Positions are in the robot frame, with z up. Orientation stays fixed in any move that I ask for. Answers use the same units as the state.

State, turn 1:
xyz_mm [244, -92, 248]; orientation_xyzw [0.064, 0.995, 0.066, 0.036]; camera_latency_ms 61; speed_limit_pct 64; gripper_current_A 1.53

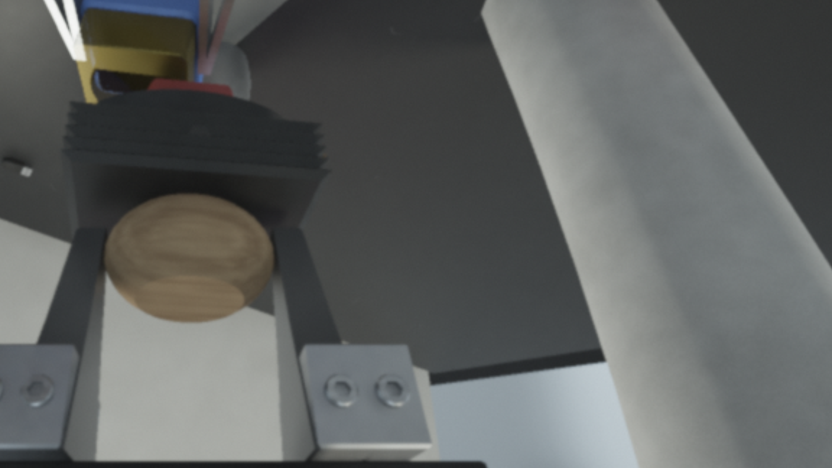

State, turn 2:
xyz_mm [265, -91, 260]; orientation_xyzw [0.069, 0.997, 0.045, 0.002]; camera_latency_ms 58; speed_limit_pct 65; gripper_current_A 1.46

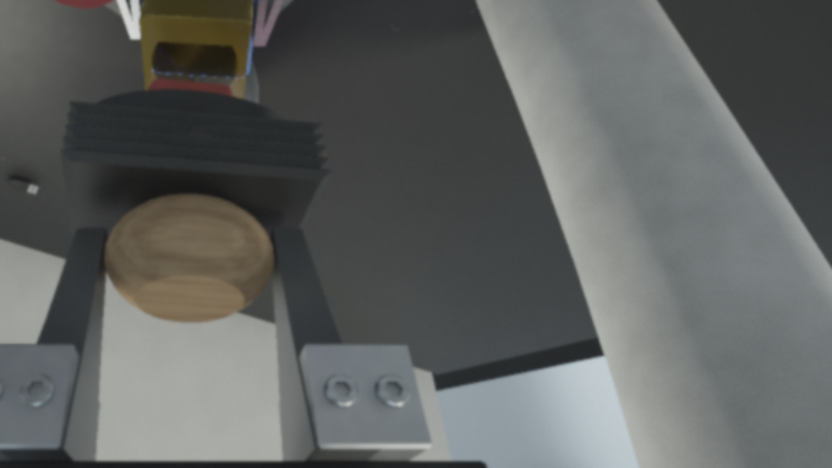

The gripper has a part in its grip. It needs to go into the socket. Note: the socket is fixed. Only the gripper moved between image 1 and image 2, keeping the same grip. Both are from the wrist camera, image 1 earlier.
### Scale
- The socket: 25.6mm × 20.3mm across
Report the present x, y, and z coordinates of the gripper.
[265, -91, 260]
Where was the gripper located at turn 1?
[244, -92, 248]
